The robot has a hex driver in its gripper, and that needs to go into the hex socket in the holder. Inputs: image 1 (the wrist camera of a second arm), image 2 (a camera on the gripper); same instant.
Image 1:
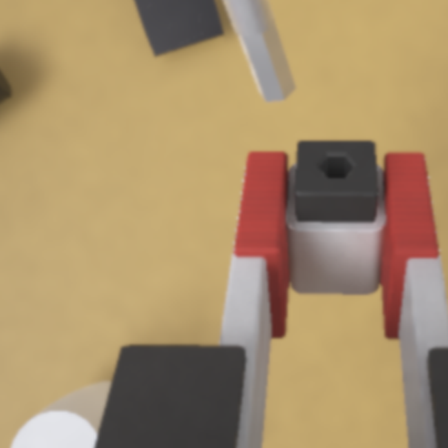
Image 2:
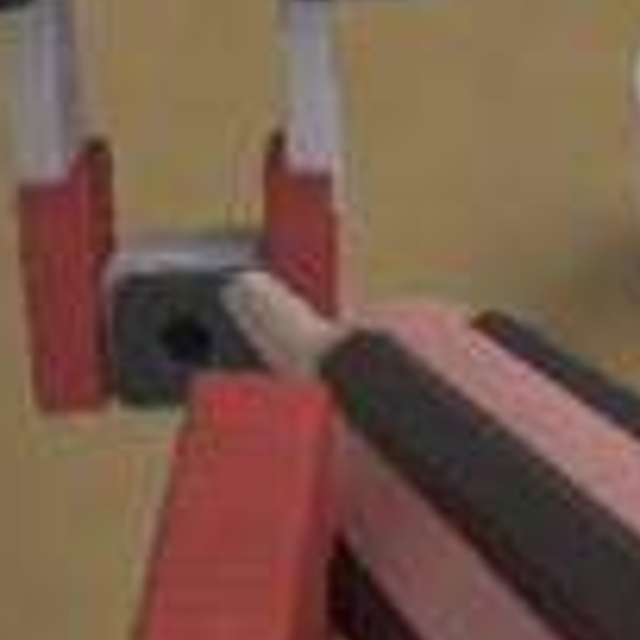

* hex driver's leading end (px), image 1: (278, 91)
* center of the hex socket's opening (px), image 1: (336, 165)
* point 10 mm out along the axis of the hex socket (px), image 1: (337, 116)
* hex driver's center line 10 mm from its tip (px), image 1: (254, 23)
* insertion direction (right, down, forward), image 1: [0.01, 0.70, 0.72]
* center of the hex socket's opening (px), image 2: (183, 345)
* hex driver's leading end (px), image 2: (248, 295)
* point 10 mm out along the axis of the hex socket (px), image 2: (175, 367)
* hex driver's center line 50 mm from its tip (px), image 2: (387, 430)
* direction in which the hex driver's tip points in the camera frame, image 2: [-0.27, -0.20, 0.94]
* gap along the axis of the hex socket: 20.9 mm
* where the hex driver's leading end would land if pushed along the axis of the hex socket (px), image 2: (259, 256)
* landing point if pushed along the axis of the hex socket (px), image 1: (285, 203)

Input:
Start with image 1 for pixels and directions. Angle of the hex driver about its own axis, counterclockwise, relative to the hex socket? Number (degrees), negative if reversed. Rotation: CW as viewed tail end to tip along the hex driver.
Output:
-5

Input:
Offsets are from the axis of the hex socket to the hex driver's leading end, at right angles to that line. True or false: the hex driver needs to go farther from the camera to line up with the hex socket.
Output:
True

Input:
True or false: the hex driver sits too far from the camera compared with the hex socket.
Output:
False

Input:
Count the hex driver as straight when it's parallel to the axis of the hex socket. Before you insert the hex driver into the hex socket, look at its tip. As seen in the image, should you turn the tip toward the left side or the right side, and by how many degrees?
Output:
The left side, 12 degrees
